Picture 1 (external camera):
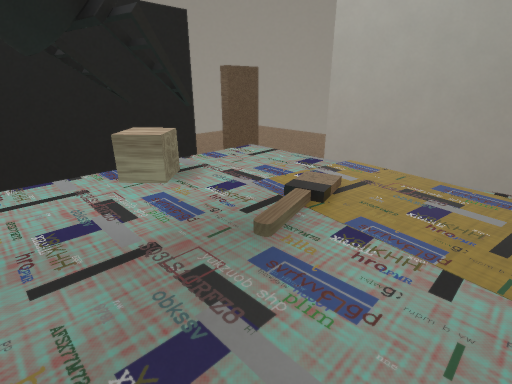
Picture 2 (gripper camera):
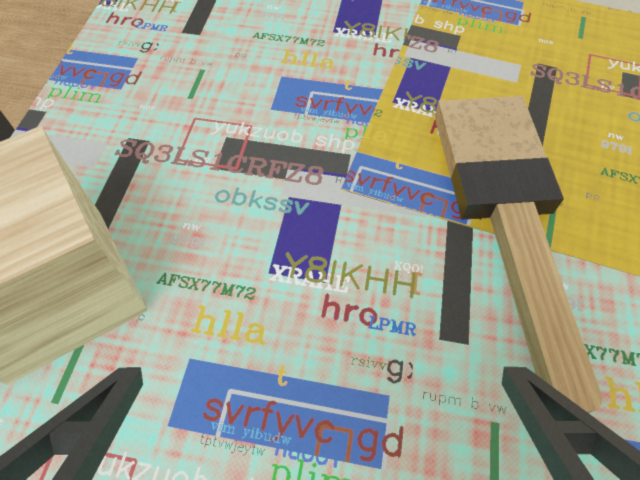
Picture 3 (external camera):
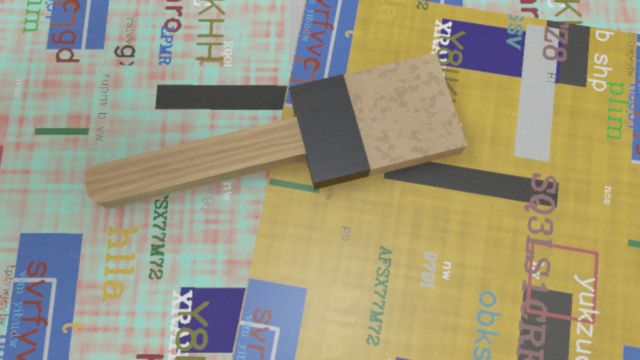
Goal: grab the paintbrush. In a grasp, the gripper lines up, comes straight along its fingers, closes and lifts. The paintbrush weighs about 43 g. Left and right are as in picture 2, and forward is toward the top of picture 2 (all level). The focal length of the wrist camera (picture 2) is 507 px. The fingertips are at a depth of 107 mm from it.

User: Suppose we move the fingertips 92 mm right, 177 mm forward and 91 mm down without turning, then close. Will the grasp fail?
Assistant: Yes.

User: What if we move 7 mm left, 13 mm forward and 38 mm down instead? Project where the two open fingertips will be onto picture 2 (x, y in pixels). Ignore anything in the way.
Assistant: (165, 366) and (428, 366)

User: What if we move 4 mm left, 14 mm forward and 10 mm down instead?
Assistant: (149, 328) and (463, 327)

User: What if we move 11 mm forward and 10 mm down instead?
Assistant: (163, 341) and (481, 341)

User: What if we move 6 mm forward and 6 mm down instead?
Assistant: (155, 356) and (489, 356)
